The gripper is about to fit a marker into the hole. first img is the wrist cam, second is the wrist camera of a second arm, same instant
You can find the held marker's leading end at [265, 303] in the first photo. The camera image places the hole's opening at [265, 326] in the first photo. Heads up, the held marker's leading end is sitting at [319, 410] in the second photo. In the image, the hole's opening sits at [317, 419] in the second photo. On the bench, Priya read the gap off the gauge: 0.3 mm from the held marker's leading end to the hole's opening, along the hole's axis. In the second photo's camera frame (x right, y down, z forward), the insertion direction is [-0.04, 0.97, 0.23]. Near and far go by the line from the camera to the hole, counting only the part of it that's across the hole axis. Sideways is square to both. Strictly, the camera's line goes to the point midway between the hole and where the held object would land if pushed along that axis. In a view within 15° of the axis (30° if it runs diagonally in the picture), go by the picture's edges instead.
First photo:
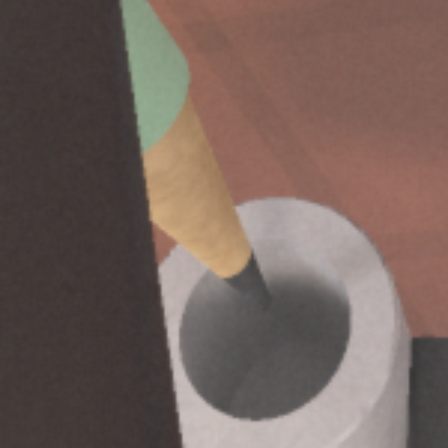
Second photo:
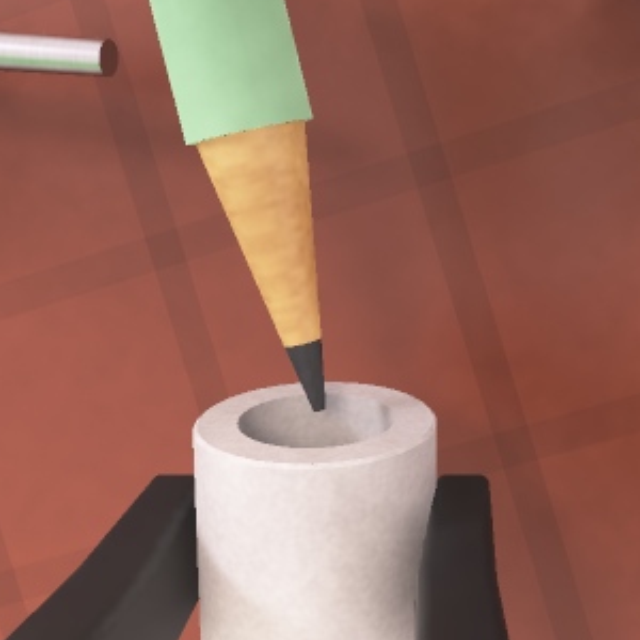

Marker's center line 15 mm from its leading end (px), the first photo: [194, 206]
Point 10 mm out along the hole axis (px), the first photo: [243, 273]
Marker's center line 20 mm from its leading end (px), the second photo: [273, 223]
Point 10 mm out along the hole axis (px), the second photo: [316, 325]
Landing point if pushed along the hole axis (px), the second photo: [319, 413]
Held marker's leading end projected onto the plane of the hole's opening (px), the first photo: [266, 305]

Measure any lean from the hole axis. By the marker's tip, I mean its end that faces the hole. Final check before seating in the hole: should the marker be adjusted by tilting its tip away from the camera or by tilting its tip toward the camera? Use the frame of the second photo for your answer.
It should be adjusted by tilting its tip 9.8° away from the camera.

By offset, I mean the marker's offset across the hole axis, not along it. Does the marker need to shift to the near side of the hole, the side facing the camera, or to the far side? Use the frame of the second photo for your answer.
near

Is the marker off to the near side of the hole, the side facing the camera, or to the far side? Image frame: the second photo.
far

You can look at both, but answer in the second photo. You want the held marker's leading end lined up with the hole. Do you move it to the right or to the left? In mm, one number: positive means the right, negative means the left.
-0.3

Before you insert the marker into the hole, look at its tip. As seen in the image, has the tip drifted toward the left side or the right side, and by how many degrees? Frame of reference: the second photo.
The right side, 12.8 degrees

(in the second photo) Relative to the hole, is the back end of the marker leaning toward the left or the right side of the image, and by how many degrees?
Toward the left side, 12.8 degrees

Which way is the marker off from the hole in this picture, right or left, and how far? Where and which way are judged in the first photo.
Right, 0.8 mm

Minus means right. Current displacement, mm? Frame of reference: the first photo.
-0.8 mm

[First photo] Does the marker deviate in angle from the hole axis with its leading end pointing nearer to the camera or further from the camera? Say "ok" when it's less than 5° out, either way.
Nearer

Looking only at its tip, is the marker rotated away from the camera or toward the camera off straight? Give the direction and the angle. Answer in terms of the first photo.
Toward the camera, 13.2°

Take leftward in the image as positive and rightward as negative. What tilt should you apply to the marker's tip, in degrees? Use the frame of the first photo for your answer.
9.3°

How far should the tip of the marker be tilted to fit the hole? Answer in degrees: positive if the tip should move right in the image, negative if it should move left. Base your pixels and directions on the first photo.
-9.3°
